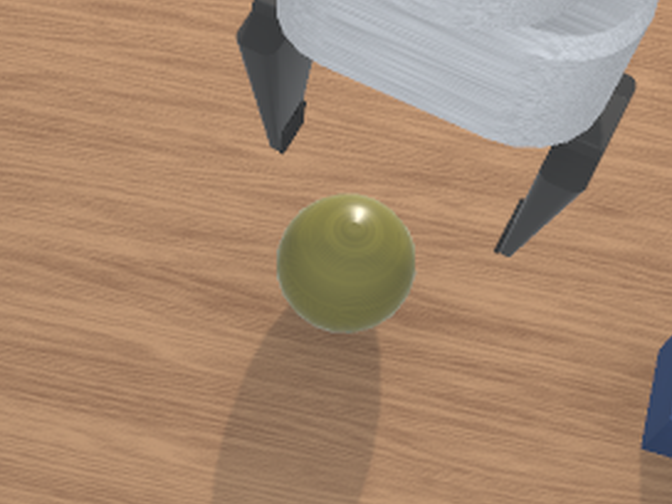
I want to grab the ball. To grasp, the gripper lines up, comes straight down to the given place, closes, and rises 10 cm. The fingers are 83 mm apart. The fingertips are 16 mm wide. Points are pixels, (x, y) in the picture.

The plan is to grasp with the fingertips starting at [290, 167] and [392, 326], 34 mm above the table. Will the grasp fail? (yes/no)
no
